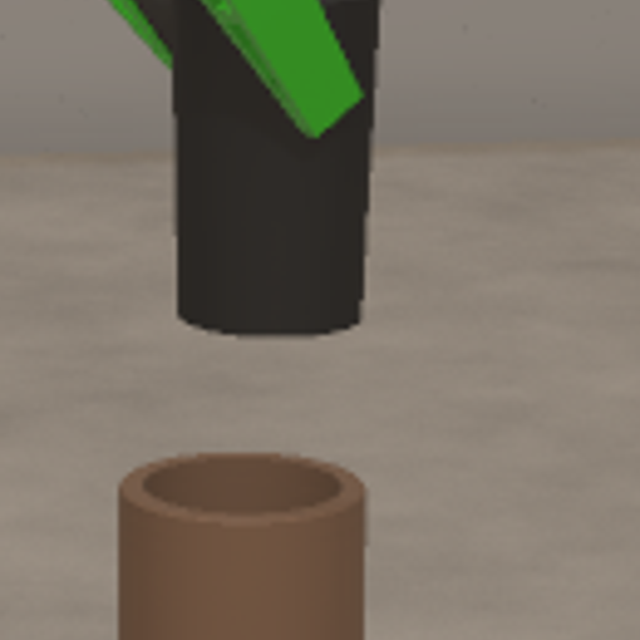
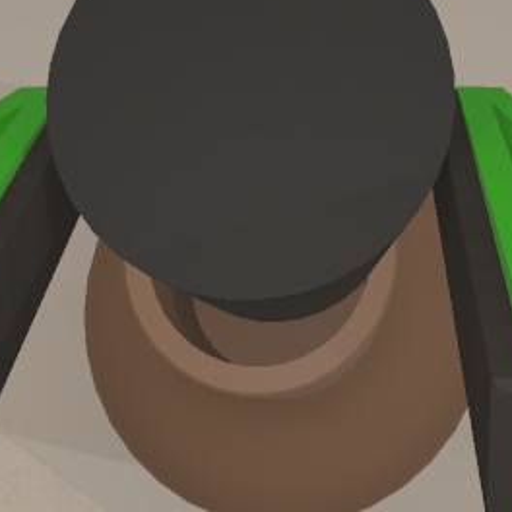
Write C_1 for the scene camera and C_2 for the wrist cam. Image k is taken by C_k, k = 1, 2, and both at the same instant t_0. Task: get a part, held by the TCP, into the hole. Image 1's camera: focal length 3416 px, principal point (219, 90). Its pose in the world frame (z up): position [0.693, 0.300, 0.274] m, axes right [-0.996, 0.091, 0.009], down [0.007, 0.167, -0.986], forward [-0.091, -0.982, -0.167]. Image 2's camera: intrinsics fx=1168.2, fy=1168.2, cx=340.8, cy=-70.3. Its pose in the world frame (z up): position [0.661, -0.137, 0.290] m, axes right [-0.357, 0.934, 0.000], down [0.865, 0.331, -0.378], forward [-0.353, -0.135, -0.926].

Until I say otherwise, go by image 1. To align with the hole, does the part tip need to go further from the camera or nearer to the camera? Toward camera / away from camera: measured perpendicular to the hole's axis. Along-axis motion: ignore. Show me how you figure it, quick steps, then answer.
Bottom at (269, 315), hole at (242, 484)
Gap along the axis ≈ 24.4 mm
Pushed straight in, it lands at (267, 488)
Its miss has a component of 3.6 px nearer to the camera
Scale that way ≈ 2.05 px/mm
Offset = 3.6 / 2.05 = 1.8 mm
=> further

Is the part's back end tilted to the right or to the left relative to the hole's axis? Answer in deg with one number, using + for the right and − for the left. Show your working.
Bottom at (269, 315)
30 mm back along its center line: (273, 98)
If it were straight, that would be at (272, 97)
The difference has a component of 1.7 px to the right
At about 7.44 px/mm, that's 1.7 / 7.44 = 0.2 mm
Its back end leans asin(0.2 / 30) = 0° that way
=> 0

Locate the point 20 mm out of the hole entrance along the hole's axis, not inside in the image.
(244, 343)

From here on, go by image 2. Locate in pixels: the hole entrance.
(260, 248)

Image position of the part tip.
(275, 196)

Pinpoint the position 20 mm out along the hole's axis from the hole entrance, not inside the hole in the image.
(248, 224)

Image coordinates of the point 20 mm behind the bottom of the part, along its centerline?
(267, 158)

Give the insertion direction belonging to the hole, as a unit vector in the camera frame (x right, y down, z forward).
[0.00, 0.38, 0.93]

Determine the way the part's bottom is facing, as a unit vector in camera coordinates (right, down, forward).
[-0.02, 0.38, 0.93]

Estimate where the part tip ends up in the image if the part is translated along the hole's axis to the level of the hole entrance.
(285, 229)

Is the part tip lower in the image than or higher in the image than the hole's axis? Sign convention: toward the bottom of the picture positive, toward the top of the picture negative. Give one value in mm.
-2.3

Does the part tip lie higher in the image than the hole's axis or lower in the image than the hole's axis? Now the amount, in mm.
higher, 2.3 mm

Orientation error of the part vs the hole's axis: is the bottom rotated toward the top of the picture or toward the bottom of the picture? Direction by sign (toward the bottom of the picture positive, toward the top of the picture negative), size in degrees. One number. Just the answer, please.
0
